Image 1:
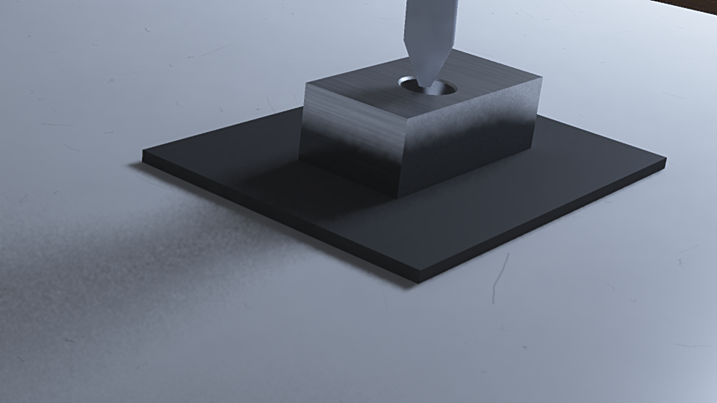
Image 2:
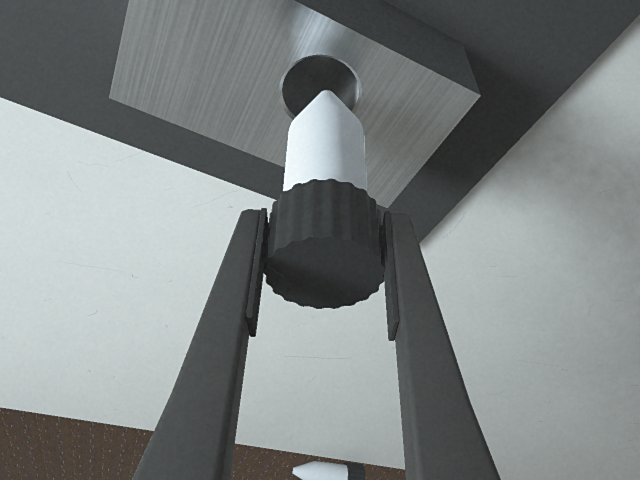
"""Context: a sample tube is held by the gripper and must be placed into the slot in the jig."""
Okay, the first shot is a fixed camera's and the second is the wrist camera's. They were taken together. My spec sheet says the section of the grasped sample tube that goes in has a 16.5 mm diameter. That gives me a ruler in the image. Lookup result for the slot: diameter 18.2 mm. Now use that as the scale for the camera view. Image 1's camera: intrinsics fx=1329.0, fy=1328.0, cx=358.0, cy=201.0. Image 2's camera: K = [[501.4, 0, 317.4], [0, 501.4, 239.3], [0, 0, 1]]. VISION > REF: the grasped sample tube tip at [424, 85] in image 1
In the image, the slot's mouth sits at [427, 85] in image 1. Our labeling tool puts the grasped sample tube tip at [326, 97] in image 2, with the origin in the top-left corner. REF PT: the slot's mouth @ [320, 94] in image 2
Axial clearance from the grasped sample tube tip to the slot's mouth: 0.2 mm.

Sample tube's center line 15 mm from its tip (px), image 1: [428, 41]
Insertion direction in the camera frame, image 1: [-0.11, 0.92, 0.38]
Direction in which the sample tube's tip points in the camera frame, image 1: [-0.07, 0.92, 0.38]
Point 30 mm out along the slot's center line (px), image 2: [316, 176]
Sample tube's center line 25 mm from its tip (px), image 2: [325, 168]
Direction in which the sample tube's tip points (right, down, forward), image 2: [0.02, -0.76, 0.65]
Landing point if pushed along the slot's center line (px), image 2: [326, 97]
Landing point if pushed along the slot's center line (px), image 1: [424, 86]
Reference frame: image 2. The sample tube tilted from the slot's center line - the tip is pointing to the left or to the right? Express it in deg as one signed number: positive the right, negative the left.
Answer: -1
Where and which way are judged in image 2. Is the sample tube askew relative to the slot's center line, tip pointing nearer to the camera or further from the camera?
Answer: Nearer
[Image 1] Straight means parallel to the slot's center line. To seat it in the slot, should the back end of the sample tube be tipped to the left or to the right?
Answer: right
